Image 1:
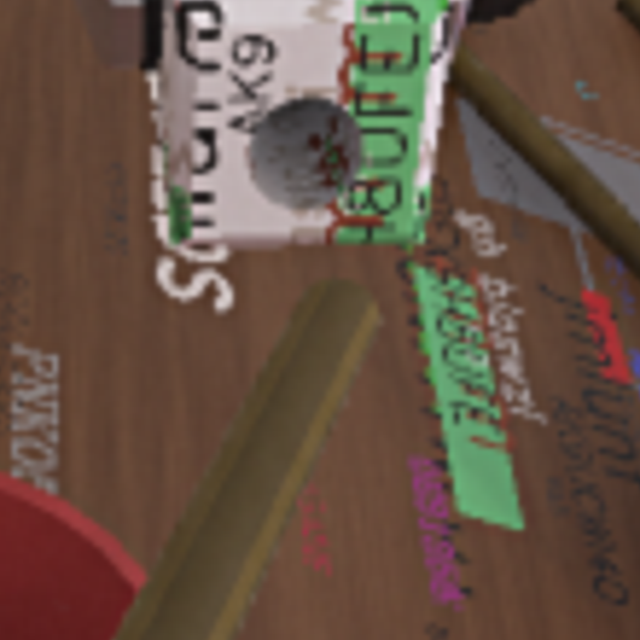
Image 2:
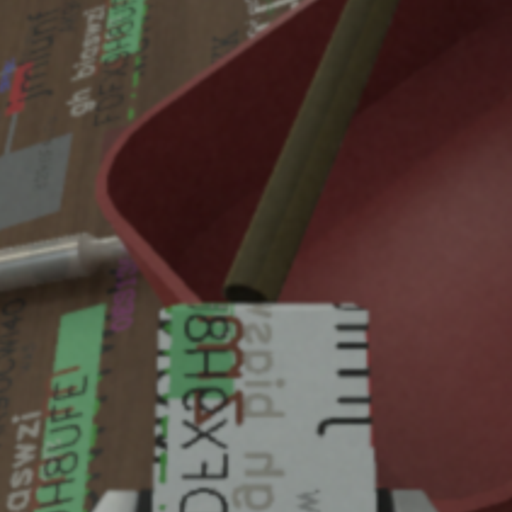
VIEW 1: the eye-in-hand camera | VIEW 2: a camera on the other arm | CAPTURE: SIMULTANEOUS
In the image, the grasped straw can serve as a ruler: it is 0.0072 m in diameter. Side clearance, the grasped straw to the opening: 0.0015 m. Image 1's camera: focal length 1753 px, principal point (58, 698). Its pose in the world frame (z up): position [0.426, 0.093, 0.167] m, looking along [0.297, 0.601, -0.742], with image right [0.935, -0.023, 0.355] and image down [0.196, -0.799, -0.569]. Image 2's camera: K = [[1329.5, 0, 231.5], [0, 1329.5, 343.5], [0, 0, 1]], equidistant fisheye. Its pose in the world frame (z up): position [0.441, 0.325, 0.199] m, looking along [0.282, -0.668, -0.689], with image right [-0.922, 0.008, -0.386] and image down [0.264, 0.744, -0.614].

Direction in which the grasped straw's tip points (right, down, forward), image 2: [-0.35, 0.83, -0.44]
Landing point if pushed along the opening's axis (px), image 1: (320, 253)
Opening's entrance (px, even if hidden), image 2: (264, 350)
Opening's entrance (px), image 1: (305, 154)
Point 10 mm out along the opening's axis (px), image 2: (264, 277)
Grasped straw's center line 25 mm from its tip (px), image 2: (309, 153)
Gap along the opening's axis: 12.3 mm
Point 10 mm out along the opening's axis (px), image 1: (319, 201)
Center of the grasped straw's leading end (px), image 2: (248, 299)
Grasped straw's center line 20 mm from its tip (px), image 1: (278, 435)
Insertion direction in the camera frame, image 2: [-0.01, 0.88, -0.47]
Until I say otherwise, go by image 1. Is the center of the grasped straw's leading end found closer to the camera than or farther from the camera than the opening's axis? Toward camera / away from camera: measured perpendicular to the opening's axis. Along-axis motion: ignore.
Farther
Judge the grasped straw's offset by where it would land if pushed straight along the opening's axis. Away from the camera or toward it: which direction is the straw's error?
Away from the camera.
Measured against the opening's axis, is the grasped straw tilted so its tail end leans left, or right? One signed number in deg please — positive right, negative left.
-19
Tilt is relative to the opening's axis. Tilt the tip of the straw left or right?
Left
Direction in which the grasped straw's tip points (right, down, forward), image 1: [0.34, -0.61, 0.72]
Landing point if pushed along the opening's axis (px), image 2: (248, 384)
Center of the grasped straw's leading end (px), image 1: (337, 317)
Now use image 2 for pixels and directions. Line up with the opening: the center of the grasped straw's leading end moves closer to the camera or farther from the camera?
Closer
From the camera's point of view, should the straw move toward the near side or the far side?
Toward the near side.
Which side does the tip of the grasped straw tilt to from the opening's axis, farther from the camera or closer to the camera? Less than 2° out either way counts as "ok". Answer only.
ok
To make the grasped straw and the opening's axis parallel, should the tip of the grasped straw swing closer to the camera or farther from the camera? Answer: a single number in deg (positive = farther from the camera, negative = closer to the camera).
1
